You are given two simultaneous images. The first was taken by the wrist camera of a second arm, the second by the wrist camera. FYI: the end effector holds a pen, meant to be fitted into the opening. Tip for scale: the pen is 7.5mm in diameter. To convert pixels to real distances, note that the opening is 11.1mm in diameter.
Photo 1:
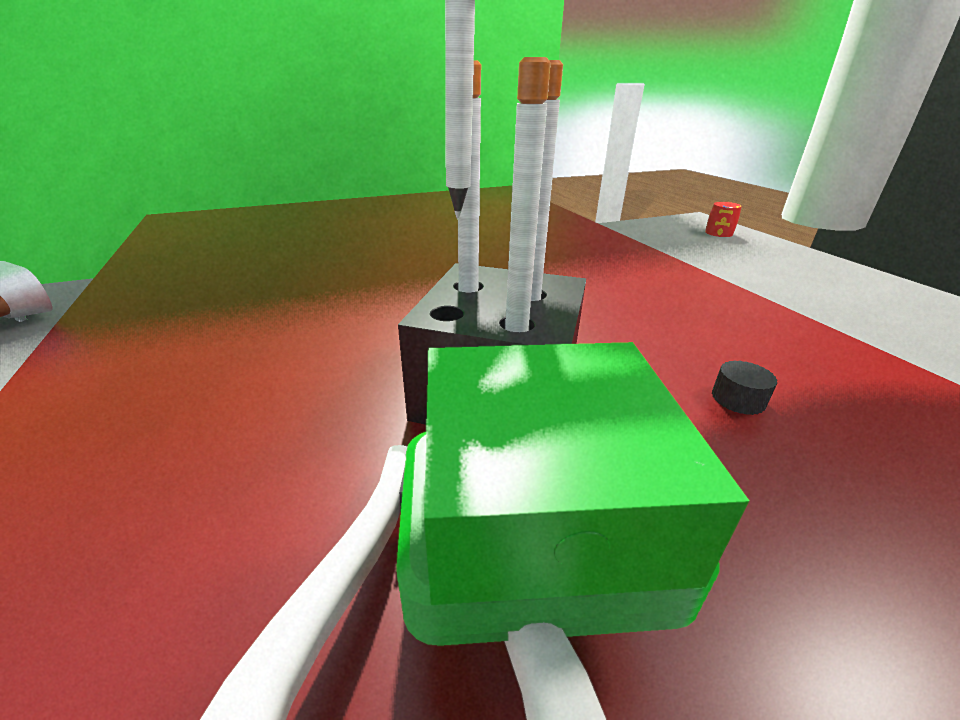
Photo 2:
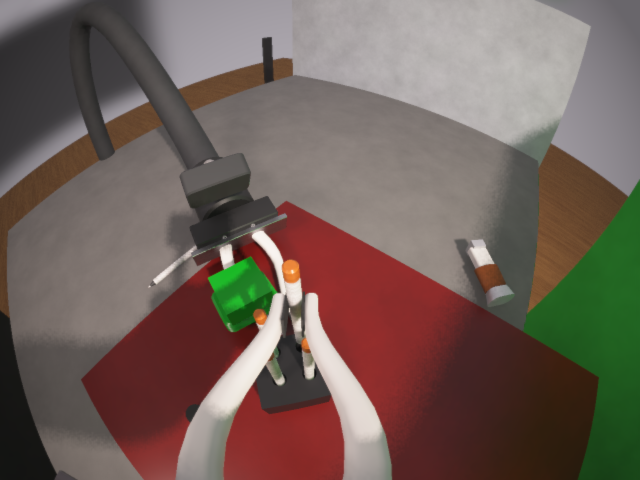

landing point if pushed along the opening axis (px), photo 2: [303, 356]
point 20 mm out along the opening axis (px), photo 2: [301, 337]
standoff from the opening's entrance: 29.3 mm
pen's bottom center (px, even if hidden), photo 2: [302, 344]
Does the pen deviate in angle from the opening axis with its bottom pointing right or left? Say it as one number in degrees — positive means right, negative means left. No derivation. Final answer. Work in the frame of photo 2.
1
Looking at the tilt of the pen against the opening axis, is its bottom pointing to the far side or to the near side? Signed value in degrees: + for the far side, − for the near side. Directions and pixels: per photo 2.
0
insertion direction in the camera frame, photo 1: [-0.01, 0.84, 0.53]
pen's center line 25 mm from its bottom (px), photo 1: [458, 129]
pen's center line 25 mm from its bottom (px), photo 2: [300, 330]
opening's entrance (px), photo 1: [447, 313]
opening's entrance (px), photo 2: [302, 346]
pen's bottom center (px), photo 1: [457, 218]
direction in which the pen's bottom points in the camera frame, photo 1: [-0.03, 0.84, 0.54]
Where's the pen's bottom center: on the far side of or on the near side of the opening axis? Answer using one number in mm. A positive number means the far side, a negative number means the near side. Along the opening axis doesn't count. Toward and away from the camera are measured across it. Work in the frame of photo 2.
-8.9
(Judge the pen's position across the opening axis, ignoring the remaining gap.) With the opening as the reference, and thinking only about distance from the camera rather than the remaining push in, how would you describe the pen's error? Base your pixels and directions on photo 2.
Closer to the camera than the target
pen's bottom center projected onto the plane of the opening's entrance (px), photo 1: [458, 302]
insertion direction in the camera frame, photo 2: [-0.02, 0.67, 0.74]
